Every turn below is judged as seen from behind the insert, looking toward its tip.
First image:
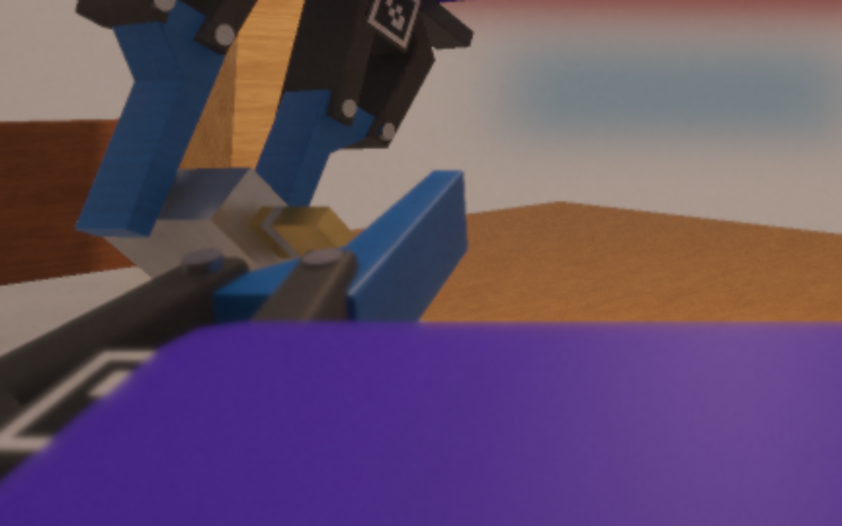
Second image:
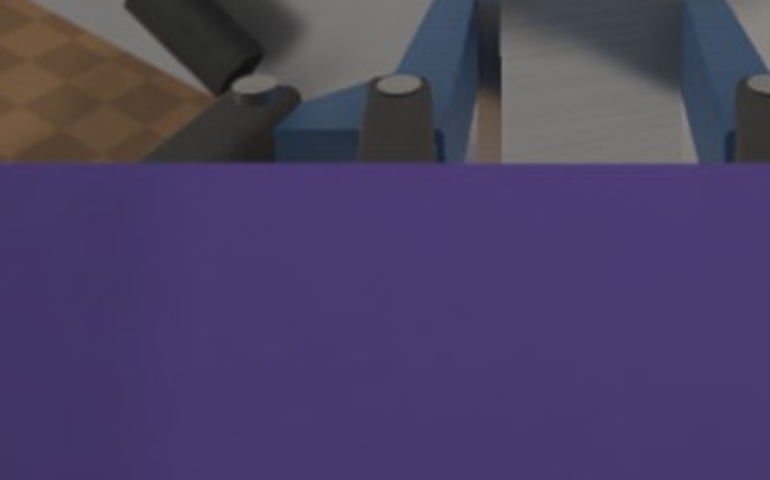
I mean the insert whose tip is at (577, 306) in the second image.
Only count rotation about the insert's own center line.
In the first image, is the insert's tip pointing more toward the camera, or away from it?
toward

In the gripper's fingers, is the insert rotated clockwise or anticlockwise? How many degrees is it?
19 degrees anticlockwise
